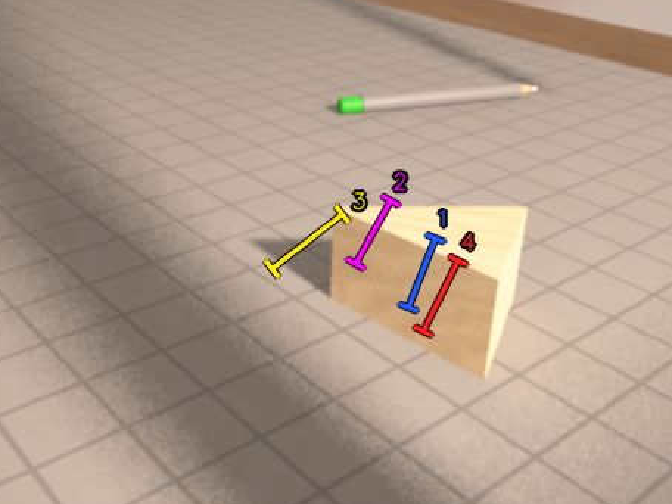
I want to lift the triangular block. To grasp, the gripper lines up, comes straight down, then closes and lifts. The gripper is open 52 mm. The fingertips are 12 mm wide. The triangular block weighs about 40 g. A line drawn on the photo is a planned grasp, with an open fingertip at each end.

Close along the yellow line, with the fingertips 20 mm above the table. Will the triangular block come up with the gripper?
No.
